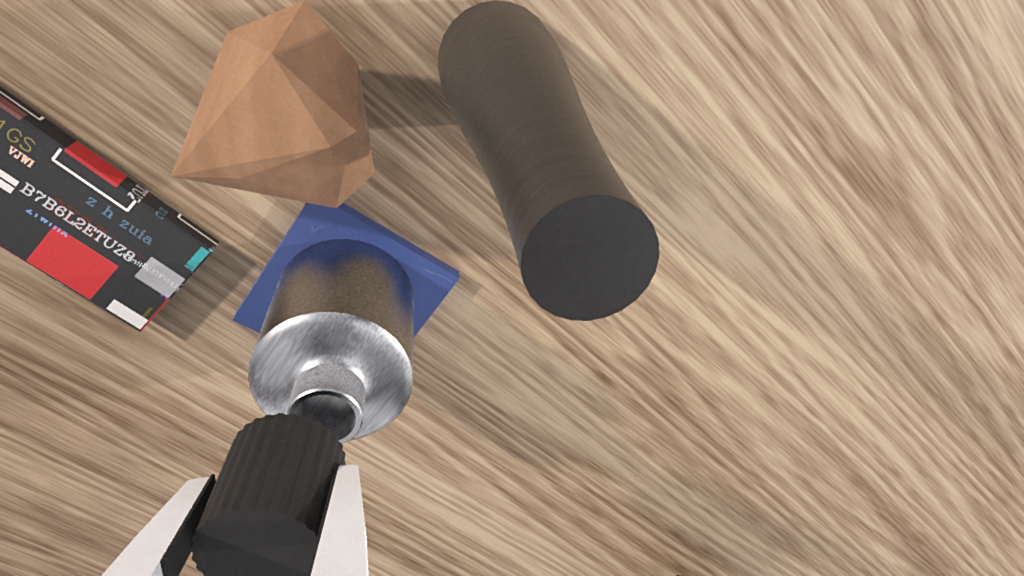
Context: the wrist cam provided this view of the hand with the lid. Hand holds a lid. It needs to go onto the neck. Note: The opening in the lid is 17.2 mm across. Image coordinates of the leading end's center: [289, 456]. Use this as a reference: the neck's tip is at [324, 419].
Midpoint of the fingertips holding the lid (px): [277, 481]
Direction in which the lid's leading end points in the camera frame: [-0.06, -0.49, 0.87]
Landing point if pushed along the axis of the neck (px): [298, 416]
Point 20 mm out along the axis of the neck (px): [312, 488]
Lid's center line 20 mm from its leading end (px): [263, 538]
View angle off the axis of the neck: 40 degrees
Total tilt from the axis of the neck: 3 degrees
